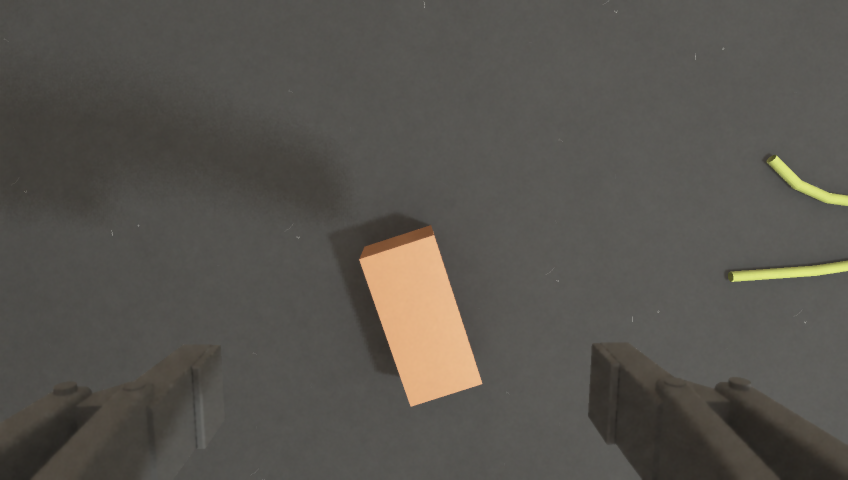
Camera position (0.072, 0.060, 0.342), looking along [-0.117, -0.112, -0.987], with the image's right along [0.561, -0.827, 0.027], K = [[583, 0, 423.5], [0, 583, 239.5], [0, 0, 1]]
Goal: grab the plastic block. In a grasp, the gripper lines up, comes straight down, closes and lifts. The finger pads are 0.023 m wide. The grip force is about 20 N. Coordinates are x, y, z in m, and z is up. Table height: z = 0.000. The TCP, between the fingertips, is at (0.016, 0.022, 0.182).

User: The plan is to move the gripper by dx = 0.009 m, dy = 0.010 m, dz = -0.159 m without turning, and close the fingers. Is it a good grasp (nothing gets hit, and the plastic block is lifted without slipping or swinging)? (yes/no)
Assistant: yes

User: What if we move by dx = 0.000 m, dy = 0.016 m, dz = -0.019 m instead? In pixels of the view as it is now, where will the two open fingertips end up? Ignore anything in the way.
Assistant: (197, 332) and (531, 330)

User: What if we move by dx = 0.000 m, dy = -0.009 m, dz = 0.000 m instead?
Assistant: (248, 398) and (613, 395)

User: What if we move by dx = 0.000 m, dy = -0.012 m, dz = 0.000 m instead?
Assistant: (259, 404) and (622, 401)

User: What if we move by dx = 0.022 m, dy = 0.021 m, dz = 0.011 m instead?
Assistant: (185, 290) and (591, 289)

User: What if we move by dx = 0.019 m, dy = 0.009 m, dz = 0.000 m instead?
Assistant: (229, 311) and (602, 310)

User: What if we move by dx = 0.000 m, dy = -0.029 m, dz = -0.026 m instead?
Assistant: (321, 396) and (633, 394)

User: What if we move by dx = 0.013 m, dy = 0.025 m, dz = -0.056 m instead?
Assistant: (229, 260) and (511, 259)
